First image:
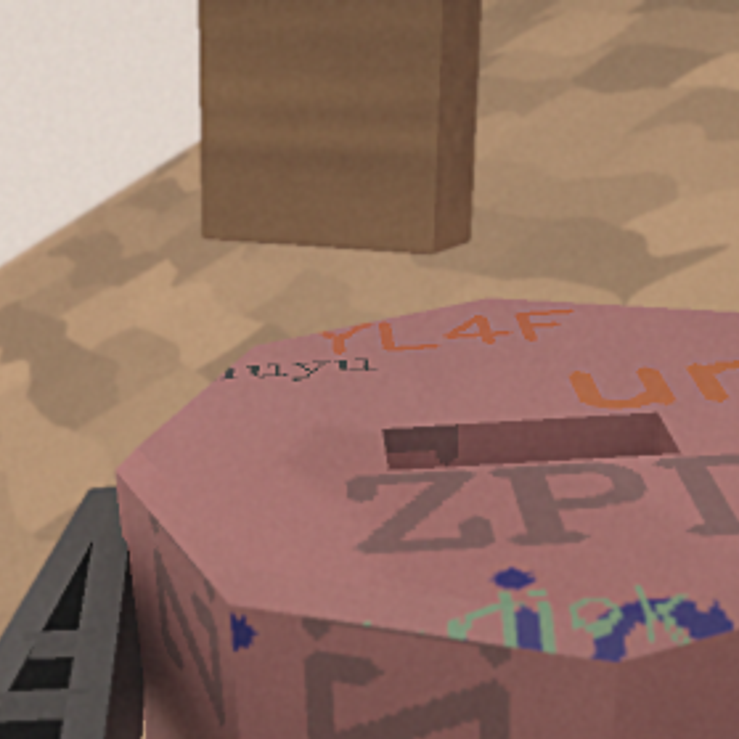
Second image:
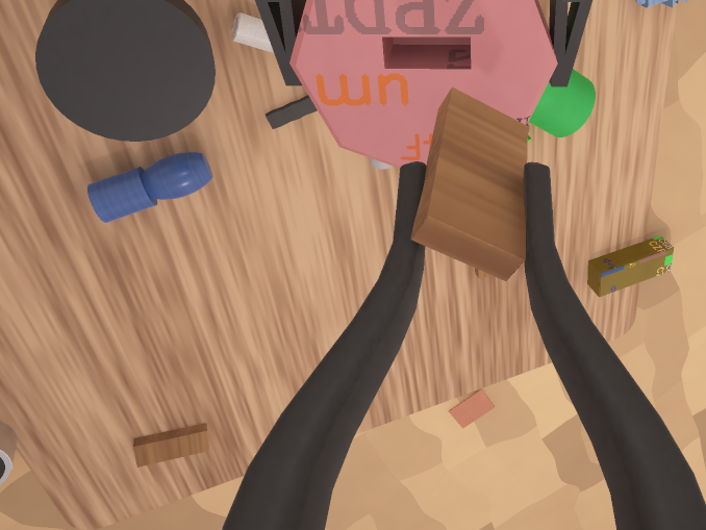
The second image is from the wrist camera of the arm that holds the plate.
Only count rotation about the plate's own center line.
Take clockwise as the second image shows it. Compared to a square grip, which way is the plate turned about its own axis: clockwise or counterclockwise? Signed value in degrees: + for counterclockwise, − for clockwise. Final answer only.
-29
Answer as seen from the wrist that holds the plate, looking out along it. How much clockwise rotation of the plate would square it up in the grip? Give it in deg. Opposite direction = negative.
-29
